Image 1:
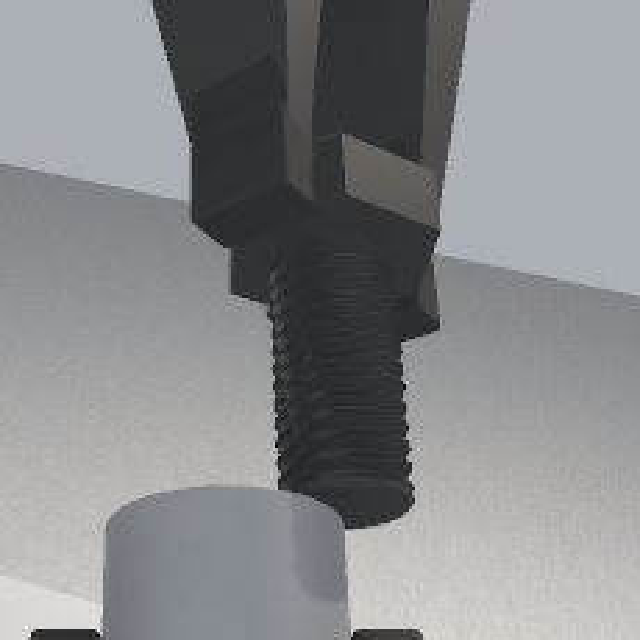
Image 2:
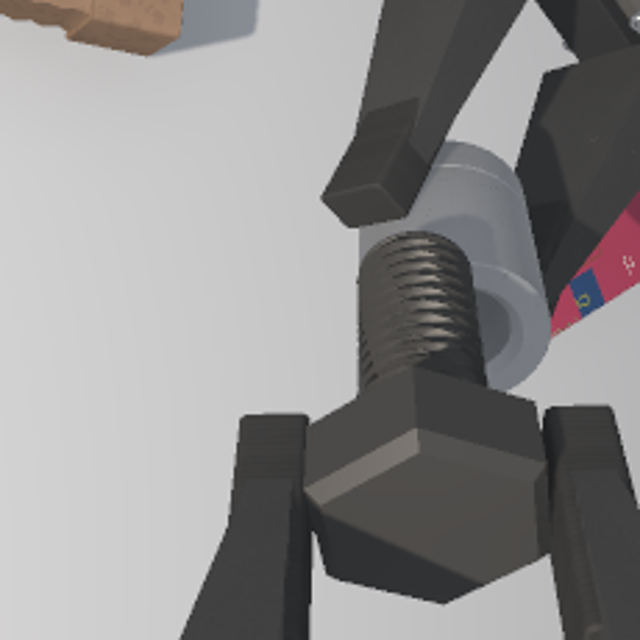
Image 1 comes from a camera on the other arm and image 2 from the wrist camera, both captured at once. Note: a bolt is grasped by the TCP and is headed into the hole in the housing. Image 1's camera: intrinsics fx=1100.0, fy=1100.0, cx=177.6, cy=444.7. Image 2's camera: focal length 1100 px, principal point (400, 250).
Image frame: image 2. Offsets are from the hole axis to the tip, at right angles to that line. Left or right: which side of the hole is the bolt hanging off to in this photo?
left
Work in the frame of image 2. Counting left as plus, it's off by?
6.2 mm
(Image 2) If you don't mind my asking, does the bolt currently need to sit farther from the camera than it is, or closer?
farther
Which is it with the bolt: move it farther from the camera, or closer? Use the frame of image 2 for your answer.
Move it farther from the camera, 16.8 mm.
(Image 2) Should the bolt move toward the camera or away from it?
away
